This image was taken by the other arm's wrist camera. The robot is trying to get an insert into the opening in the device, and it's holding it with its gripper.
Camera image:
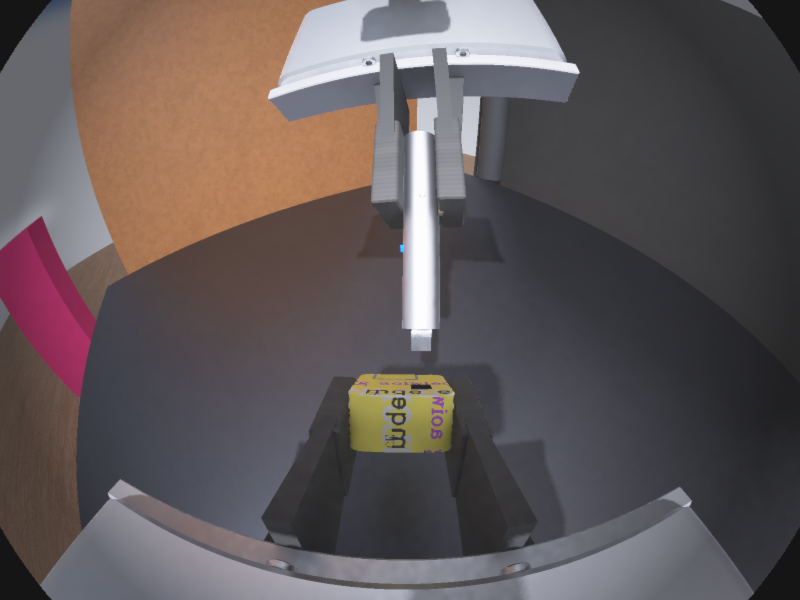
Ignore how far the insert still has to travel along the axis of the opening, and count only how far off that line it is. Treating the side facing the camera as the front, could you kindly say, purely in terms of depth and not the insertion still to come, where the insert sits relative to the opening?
In front of it
